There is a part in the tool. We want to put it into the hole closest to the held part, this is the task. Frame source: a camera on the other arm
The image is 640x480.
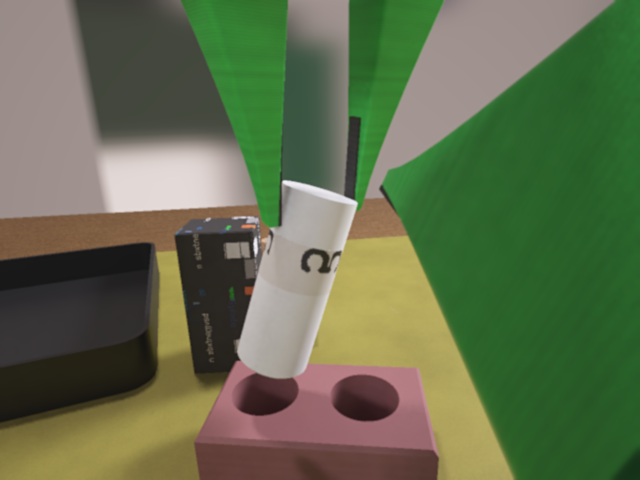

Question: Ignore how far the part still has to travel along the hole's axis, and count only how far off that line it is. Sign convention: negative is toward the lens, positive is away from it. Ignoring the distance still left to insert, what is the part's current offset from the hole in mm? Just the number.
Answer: -6.8

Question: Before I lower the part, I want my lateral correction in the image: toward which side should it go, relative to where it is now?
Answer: The left.

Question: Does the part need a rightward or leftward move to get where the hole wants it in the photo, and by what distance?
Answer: Leftward, 3.1 mm

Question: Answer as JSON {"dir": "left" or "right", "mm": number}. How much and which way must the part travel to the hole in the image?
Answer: {"dir": "left", "mm": 3.1}

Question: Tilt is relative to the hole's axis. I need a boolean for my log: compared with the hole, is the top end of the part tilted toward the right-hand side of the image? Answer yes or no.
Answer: yes

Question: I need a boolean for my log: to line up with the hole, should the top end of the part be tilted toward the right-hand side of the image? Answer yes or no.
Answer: no
